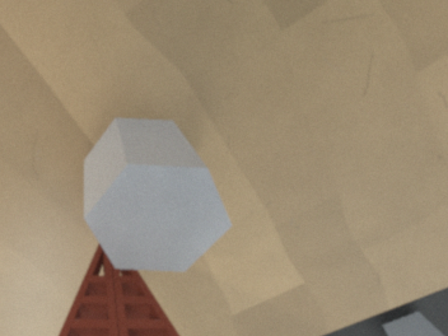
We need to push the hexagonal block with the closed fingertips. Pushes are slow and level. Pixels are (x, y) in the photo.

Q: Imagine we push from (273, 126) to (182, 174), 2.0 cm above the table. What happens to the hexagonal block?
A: It slides along with almost no turn.
